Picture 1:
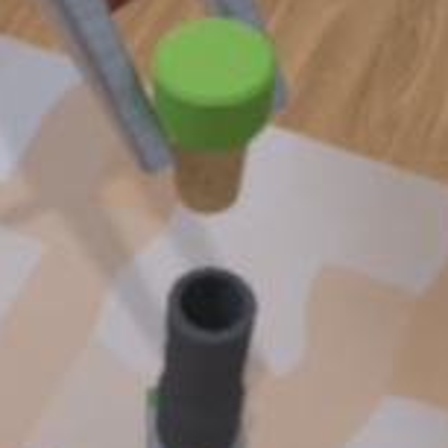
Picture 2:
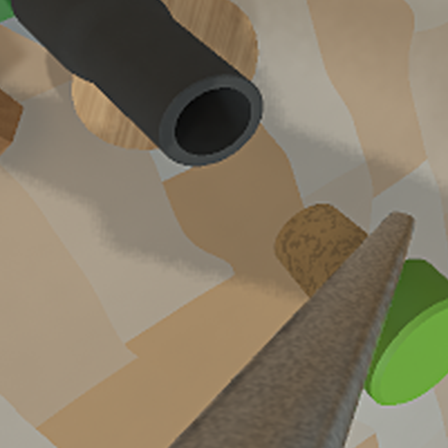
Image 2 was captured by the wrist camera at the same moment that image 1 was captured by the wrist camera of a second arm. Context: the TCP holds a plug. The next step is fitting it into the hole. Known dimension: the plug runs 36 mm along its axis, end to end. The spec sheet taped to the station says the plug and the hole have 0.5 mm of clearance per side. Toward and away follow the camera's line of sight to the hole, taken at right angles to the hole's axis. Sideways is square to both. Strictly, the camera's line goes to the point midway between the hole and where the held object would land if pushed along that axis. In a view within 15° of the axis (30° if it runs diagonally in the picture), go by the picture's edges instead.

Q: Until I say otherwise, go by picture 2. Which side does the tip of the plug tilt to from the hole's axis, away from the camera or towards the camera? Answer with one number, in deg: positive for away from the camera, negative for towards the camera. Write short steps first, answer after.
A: If it were straight, the plug would be seen about 49° from end-on
It's seen about 51° from end-on
Its rear end leans 51 - 49 = 2° away from the camera, so its tip points towards the camera
Final answer: -2

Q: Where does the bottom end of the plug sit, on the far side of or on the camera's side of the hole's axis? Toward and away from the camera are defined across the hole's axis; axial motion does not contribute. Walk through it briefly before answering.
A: Picture 2: tip at (307, 233), hole at (214, 121)
Picture 1: tip at (207, 188), hole at (212, 303)
Let g be the gap along the axis, d the offset away from picture 2's camera, and s the offset downward in picture 2
s ≈ 3.8 mm
In picture 2 it looks 25.9 mm out along the axis: 0.65 g + 0.76 d - 0.01 s = 25.9
In picture 1 it looks 22.8 mm out along the axis: 0.54 g - 0.84 d - 0.02 s = 22.8
Solving: g = 41.0 mm, d = -0.9 mm
Final answer: camera's side

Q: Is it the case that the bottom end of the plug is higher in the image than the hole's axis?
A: no

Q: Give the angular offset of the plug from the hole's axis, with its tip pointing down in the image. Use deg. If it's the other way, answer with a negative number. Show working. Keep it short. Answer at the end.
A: Tip at (307, 233)
30 mm back along its center line: (407, 332)
If it were straight, that would be at (408, 326)
The difference has a component of 5.8 px down in the image
At about 6.49 px/mm, that's 5.8 / 6.49 = 0.9 mm
Its rear end leans asin(0.9 / 30) = 2° that way, so its tip points up in the image
Final answer: -2
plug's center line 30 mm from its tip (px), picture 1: (212, 82)
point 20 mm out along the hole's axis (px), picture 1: (218, 254)
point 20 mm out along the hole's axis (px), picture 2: (265, 167)
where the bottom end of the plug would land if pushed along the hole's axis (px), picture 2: (196, 132)
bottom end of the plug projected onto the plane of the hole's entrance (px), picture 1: (196, 298)
